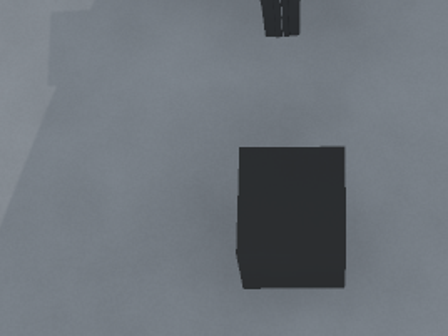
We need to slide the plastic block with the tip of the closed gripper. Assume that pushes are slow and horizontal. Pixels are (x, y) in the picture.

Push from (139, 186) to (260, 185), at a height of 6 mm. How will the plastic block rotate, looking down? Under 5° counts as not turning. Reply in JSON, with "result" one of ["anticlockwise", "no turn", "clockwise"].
{"result": "clockwise"}
